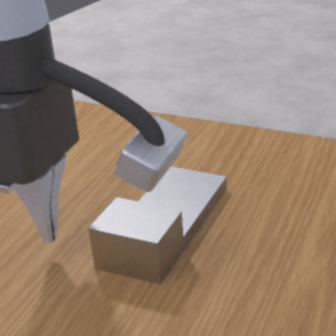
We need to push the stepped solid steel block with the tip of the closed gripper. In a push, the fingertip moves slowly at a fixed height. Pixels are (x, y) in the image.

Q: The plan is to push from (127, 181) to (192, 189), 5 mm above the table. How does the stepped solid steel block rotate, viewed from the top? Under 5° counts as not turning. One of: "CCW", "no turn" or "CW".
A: CW
